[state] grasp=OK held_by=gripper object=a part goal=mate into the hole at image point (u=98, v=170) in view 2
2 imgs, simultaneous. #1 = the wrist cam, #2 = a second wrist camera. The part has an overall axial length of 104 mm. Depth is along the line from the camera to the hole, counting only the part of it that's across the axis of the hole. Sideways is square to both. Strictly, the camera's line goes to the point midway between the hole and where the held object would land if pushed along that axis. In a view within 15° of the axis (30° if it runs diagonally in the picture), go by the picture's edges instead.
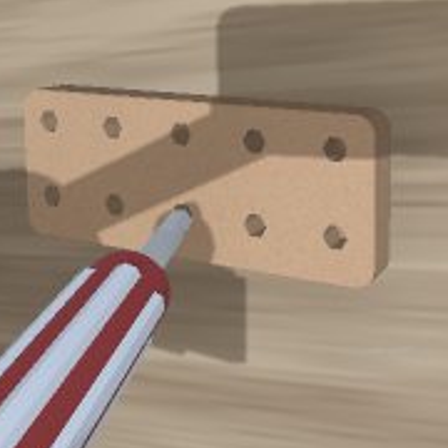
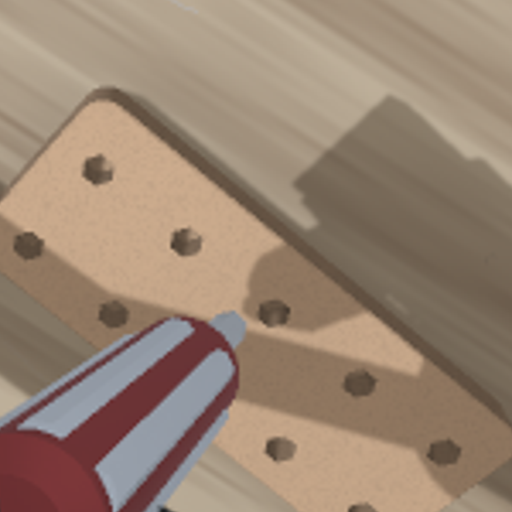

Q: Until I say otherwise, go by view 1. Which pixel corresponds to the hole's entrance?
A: (334, 237)
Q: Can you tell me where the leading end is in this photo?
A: (180, 220)
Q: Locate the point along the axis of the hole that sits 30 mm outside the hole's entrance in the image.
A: (272, 283)
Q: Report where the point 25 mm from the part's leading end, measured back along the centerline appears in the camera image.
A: (147, 264)
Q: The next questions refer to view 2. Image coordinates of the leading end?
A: (231, 326)
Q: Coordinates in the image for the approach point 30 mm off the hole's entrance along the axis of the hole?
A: (84, 230)
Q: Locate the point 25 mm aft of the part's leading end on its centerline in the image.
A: (201, 354)
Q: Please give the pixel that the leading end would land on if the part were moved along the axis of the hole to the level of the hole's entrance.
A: (228, 297)
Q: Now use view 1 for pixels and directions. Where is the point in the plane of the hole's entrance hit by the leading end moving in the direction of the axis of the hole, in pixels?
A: (209, 206)
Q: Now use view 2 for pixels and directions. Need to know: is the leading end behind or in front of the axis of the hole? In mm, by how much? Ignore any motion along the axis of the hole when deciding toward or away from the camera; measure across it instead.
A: 25.4 mm behind
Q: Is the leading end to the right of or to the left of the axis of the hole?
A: Right
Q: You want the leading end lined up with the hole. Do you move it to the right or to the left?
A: Left
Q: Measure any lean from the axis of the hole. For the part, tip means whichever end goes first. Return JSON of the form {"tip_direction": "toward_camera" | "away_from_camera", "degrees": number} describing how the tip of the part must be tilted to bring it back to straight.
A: {"tip_direction": "toward_camera", "degrees": 16.2}
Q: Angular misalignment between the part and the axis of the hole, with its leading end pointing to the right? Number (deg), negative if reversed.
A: +14.3
